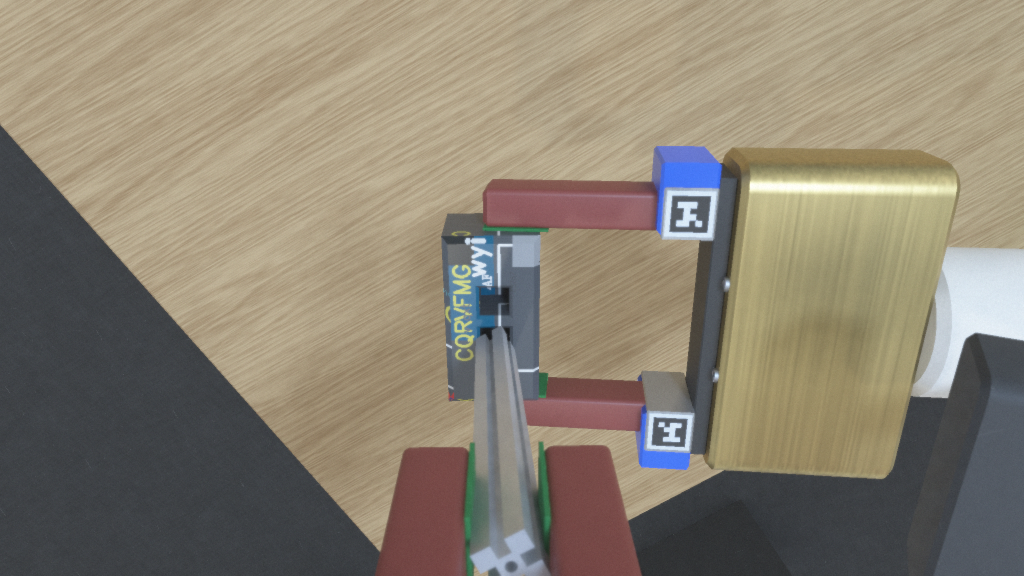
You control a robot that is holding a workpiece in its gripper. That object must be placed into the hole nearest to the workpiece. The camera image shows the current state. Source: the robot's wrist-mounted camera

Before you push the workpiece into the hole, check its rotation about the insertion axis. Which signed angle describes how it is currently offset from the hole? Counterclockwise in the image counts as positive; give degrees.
+27°
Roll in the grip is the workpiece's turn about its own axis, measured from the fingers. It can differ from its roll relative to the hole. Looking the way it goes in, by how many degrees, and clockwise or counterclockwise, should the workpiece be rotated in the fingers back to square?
It should be rotated 27° clockwise back to square.
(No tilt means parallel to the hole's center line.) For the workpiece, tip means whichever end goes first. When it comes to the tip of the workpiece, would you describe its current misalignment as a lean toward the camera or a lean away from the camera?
Away
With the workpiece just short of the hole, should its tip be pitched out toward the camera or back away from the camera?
Out toward the camera
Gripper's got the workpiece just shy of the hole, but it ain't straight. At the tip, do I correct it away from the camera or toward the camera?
Toward
